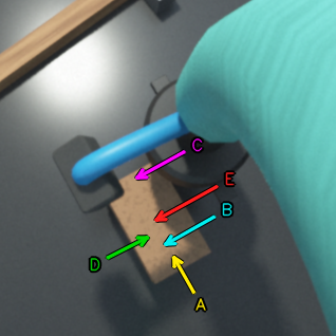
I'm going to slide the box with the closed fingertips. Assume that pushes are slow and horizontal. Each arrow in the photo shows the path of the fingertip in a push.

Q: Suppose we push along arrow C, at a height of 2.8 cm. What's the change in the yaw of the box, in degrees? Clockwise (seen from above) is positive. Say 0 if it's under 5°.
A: -23
